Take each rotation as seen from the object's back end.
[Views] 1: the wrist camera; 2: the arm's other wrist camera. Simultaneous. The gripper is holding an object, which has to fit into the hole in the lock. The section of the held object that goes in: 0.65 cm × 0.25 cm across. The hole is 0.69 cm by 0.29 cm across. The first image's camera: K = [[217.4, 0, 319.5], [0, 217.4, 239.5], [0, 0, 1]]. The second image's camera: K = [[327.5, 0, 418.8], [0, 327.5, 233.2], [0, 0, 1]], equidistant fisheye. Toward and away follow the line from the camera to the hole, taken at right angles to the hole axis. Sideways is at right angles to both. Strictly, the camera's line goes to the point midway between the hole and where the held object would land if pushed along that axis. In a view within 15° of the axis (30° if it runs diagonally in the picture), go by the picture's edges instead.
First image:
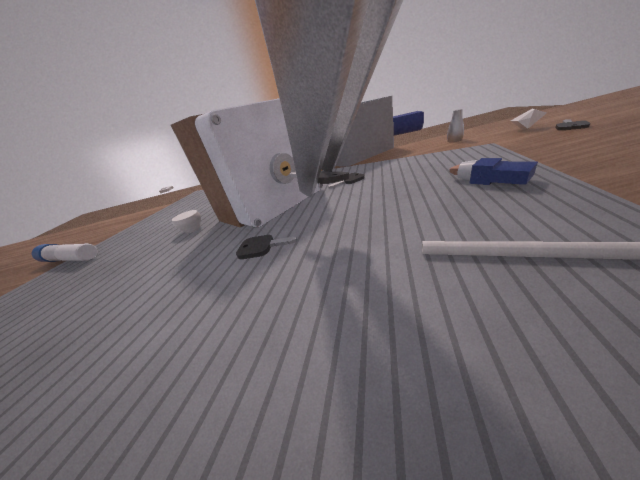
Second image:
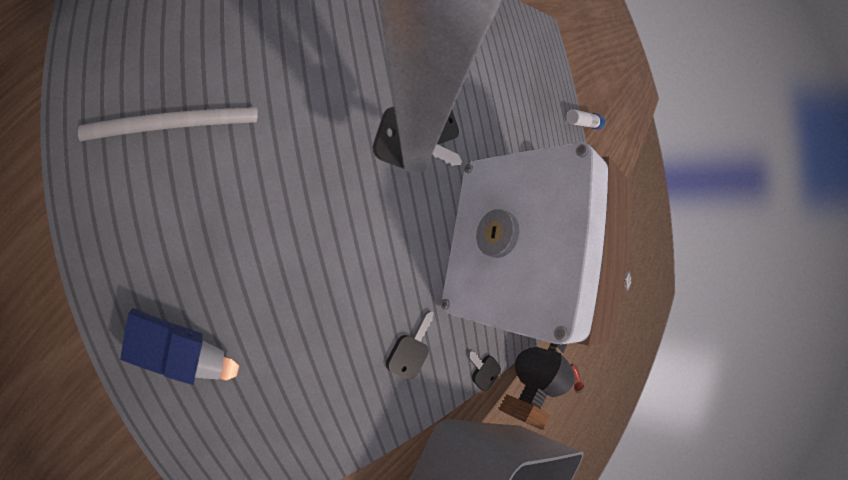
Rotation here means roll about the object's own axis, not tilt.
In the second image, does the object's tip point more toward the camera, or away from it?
Away
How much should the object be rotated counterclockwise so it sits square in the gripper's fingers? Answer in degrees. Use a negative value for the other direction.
31
